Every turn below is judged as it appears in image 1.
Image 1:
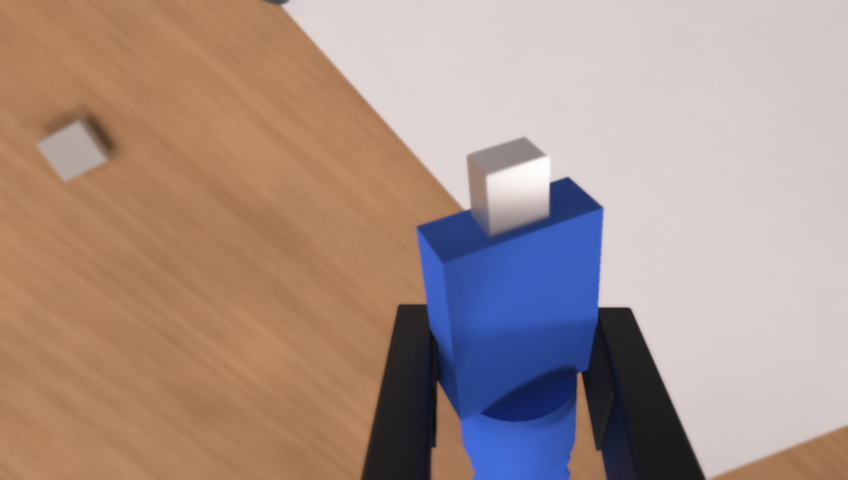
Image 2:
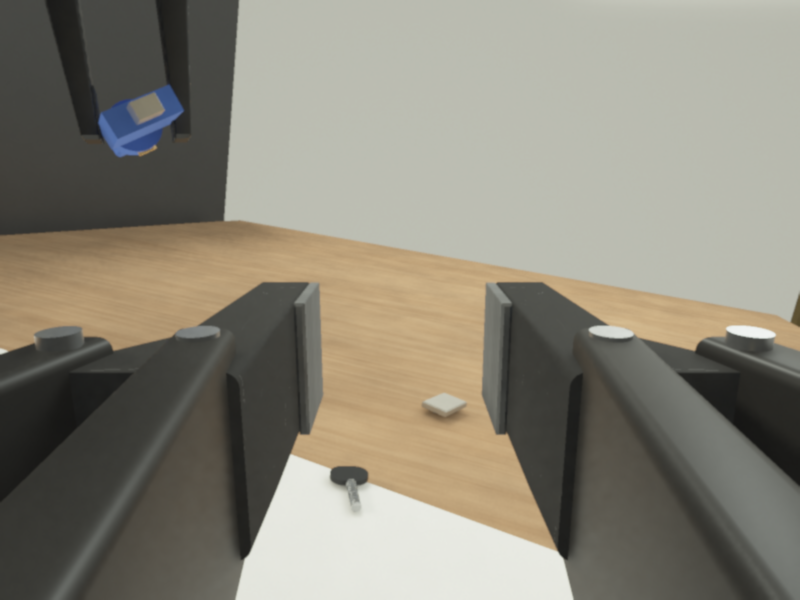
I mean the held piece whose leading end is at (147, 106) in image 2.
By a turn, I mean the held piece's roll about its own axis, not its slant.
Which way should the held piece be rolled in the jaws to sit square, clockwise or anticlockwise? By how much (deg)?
clockwise, 24°

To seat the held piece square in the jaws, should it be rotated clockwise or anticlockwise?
clockwise
